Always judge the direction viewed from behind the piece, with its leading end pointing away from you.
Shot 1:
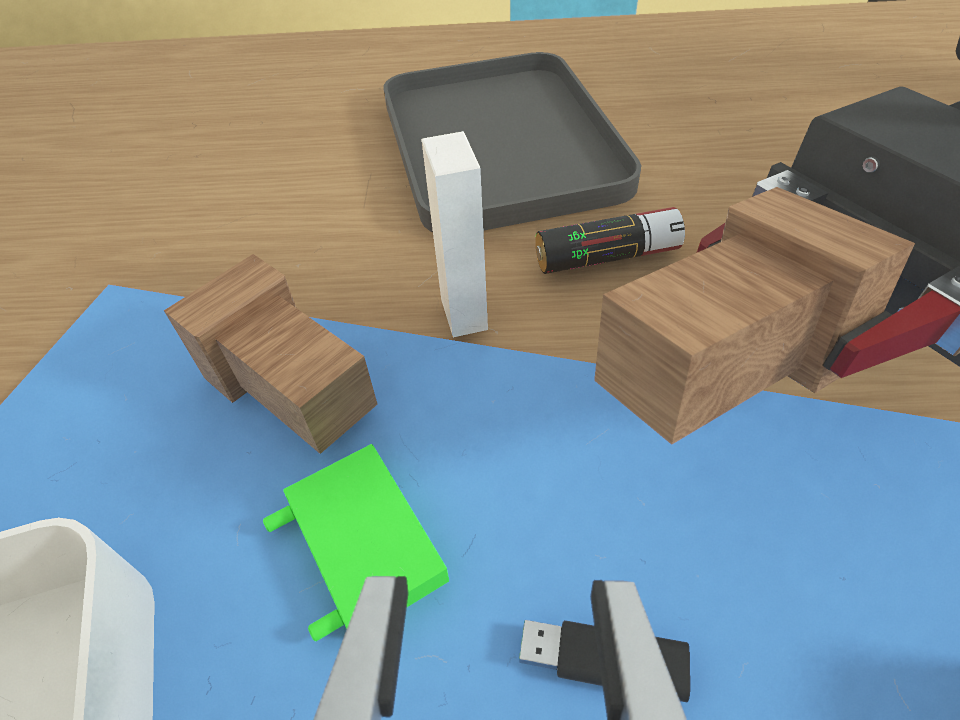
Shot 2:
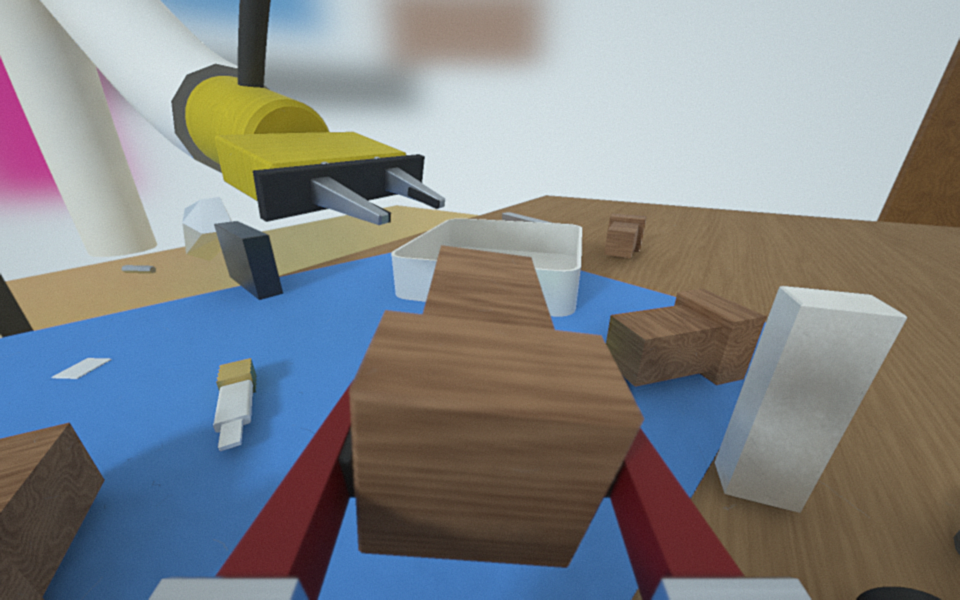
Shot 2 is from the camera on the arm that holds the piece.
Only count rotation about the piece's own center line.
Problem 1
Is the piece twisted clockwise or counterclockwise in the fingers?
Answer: Clockwise
